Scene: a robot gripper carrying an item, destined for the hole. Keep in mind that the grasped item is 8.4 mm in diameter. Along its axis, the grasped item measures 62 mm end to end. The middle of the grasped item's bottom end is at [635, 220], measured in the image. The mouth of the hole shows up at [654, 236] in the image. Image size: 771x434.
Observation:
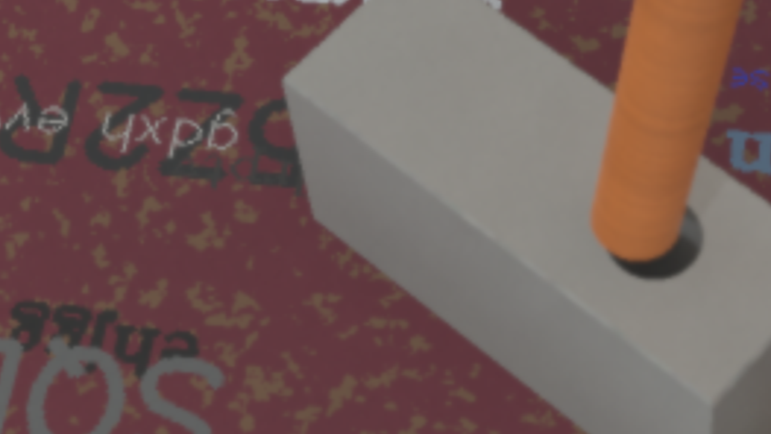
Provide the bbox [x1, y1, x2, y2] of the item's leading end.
[590, 182, 679, 259]

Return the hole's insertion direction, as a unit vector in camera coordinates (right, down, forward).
[0.06, 0.49, 0.87]

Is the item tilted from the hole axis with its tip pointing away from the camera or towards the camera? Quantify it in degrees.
towards, 2°

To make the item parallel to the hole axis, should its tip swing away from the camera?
yes

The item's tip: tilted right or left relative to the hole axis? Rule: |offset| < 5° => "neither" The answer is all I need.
left

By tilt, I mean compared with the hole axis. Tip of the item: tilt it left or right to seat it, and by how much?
Right by 6°

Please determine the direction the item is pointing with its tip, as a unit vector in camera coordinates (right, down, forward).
[-0.06, 0.52, 0.85]

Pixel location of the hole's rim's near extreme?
[652, 280]

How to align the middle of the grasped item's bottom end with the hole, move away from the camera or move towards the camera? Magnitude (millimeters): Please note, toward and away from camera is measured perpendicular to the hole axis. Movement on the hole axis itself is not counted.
away, 0.5 mm

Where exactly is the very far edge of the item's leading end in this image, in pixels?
[636, 182]

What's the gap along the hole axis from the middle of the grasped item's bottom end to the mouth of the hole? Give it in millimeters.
3.8 mm

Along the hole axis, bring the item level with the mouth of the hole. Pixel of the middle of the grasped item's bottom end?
[634, 240]
